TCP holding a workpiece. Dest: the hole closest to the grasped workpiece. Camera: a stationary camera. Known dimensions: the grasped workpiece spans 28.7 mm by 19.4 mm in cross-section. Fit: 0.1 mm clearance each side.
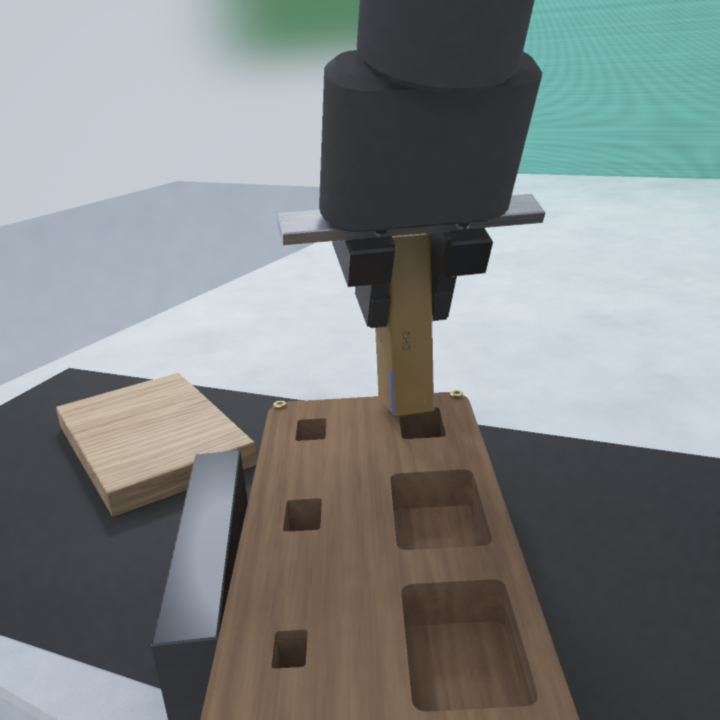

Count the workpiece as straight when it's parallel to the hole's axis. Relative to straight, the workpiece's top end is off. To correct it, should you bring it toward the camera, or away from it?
toward
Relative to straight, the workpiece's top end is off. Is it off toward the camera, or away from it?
away
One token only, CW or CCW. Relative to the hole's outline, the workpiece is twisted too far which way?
CCW
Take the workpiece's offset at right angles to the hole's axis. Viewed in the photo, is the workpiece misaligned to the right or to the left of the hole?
Left
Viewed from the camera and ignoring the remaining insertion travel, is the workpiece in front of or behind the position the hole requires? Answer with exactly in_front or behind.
behind
